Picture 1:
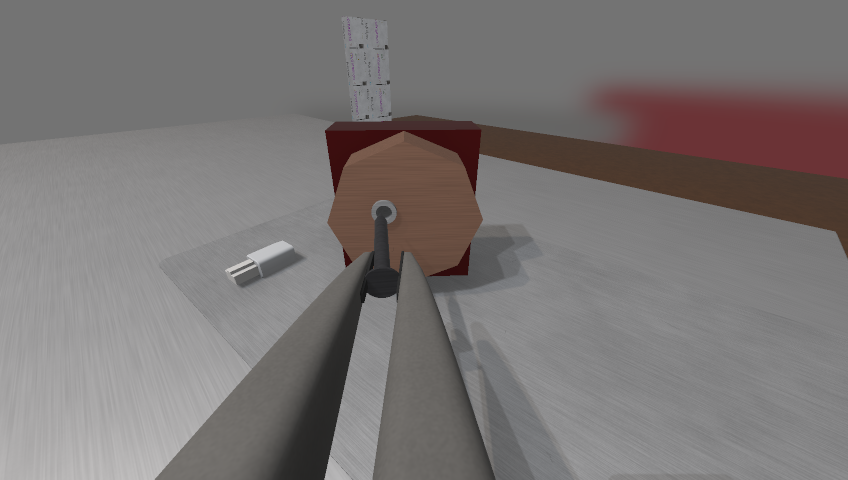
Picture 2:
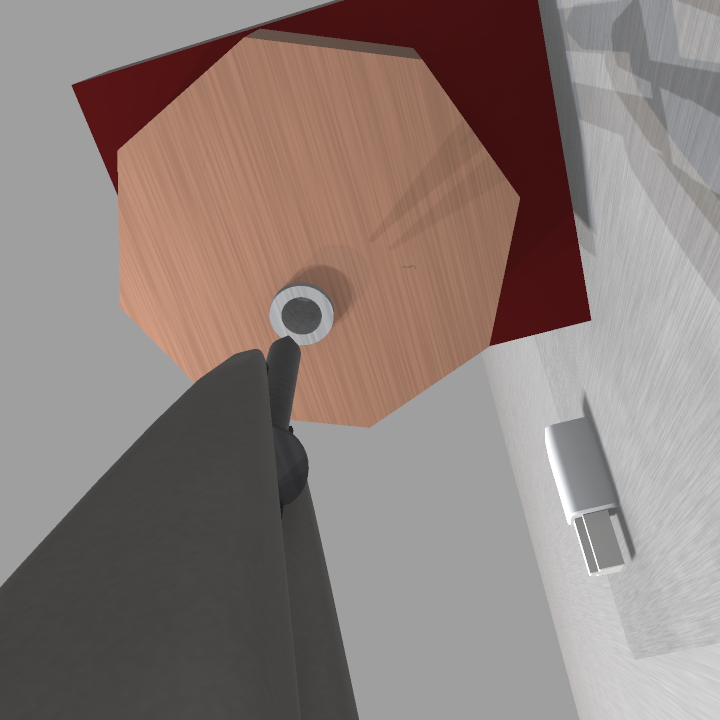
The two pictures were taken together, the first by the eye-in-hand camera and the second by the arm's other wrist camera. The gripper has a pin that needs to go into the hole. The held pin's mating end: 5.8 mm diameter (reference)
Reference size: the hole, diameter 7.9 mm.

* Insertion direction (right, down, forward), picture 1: [-0.05, -0.50, 0.86]
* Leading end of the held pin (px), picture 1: (380, 214)
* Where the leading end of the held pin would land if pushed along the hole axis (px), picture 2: (290, 324)
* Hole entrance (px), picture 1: (383, 213)
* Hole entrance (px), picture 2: (301, 316)
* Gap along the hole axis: 6.5 mm
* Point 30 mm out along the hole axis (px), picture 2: (290, 387)

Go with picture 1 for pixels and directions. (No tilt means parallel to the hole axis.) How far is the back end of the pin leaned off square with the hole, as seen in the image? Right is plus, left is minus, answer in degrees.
5°

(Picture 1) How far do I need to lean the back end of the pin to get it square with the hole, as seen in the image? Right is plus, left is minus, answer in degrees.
-5°
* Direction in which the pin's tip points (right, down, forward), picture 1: [-0.13, -0.52, 0.84]

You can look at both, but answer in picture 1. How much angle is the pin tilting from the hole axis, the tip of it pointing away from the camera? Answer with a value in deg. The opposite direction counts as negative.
-1
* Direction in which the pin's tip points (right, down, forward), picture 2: [-0.01, -0.36, 0.93]

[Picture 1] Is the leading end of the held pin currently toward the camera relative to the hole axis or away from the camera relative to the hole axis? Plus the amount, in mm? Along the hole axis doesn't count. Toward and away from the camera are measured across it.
Toward, 2.3 mm
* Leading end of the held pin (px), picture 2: (288, 337)
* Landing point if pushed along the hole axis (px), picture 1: (381, 208)
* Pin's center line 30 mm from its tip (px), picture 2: (274, 401)

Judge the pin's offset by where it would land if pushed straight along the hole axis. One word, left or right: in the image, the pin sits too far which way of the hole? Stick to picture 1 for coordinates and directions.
left

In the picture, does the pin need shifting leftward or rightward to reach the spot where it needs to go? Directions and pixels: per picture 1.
It needs shifting rightward.
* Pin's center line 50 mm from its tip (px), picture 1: (382, 280)
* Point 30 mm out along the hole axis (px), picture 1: (379, 243)
